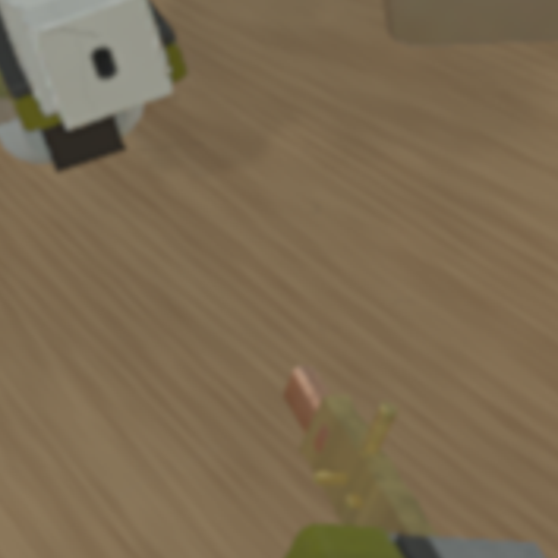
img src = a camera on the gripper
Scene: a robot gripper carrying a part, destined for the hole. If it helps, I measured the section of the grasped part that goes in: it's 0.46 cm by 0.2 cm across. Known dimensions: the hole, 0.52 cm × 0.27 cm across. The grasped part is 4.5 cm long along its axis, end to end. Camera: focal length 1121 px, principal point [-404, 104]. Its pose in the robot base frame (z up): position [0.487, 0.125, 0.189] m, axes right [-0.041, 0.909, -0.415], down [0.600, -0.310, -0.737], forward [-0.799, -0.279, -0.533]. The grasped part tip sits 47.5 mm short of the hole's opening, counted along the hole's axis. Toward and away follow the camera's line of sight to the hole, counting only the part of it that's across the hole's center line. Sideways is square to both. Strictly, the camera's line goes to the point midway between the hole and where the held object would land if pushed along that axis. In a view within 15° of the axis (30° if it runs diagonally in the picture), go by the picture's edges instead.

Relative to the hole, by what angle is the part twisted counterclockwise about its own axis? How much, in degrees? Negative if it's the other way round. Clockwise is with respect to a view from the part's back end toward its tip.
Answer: -27
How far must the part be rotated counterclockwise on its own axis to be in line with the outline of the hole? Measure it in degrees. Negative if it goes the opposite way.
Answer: 27
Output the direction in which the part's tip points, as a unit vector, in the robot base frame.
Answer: [-0.99, 0.00, -0.10]
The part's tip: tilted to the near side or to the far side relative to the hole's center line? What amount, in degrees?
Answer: Near side, 2°
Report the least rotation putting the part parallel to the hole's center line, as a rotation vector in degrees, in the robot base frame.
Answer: [0, -2, 0]
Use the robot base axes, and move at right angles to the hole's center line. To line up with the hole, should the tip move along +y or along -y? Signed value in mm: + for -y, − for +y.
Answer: 2
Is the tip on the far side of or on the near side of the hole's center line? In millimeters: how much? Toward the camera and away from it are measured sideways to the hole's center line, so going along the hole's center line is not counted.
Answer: Far side, 10 mm
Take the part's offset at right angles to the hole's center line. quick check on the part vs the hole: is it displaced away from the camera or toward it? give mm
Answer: away from the camera, 10 mm
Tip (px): [298, 383]
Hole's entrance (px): [104, 63]
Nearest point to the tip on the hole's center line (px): [261, 312]
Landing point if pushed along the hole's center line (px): [134, 120]
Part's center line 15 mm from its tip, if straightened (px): [382, 515]
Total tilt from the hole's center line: 2°
